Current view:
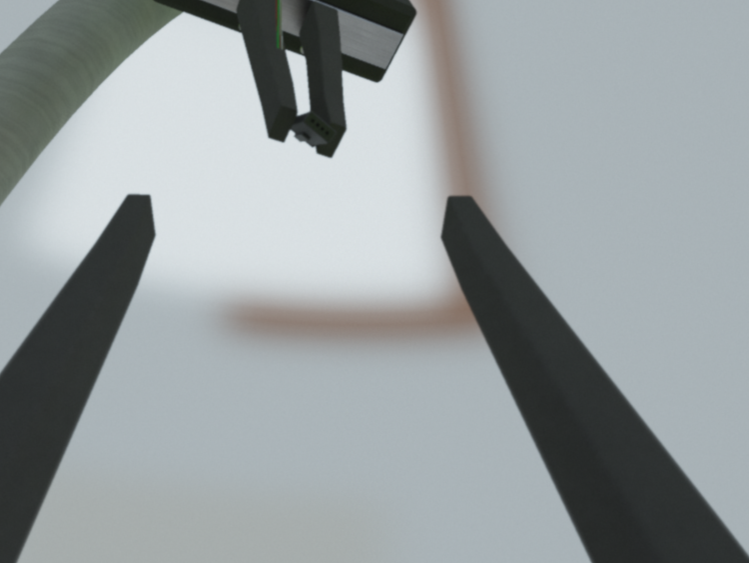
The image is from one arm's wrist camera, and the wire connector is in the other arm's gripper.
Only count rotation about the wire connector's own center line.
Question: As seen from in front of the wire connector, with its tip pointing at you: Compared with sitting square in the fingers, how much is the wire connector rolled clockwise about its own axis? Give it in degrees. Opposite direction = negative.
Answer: 21
